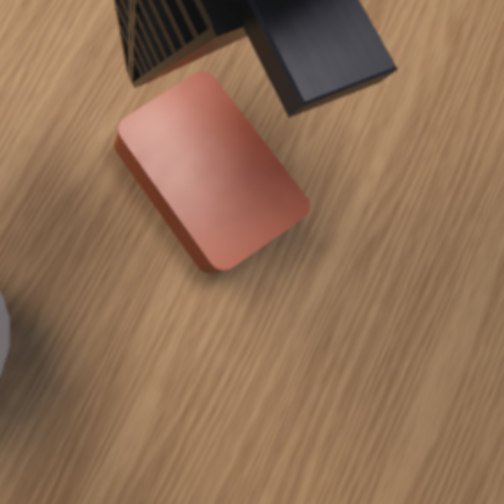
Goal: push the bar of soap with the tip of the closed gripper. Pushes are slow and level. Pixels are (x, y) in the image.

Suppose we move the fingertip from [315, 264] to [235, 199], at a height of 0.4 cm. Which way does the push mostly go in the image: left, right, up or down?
left

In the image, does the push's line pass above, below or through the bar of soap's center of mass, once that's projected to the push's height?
Through it

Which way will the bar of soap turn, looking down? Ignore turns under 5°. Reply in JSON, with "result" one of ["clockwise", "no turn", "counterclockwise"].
{"result": "no turn"}
